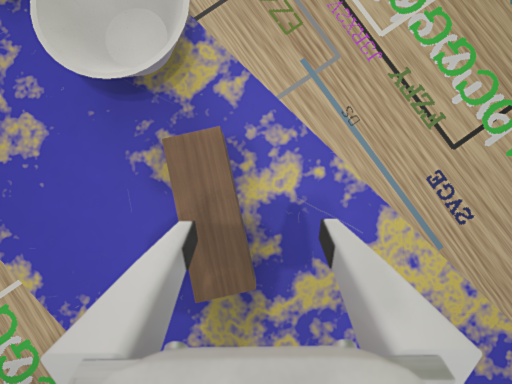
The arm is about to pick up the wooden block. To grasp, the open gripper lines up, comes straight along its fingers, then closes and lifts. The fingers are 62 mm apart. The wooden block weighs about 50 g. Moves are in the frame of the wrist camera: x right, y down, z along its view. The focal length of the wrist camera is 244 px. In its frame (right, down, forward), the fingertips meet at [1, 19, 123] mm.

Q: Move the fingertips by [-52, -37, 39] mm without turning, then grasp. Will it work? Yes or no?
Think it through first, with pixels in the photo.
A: Open fingertips: [132, 165] and [225, 164]
Their height above the table: 14 mm
Way in: a finger hits the wooden block at [224, 178].
Answer: No
